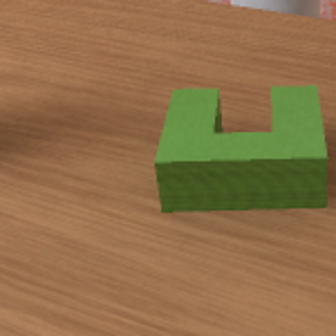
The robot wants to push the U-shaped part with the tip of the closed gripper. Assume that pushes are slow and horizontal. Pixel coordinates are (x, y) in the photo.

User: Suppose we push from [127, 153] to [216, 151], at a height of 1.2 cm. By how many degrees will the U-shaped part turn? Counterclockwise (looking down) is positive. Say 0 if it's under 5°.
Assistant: 0
